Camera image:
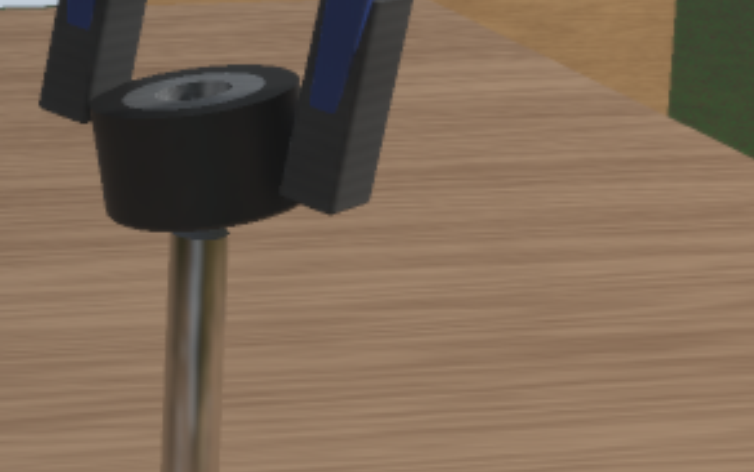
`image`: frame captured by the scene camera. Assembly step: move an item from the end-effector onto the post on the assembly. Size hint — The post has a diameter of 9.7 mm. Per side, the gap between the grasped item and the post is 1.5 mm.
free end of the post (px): (199, 231)
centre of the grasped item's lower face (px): (210, 202)
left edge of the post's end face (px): (169, 229)
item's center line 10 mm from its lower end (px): (201, 143)
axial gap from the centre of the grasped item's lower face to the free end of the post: 4.7 mm
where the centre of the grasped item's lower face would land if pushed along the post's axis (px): (209, 230)
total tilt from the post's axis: 10°
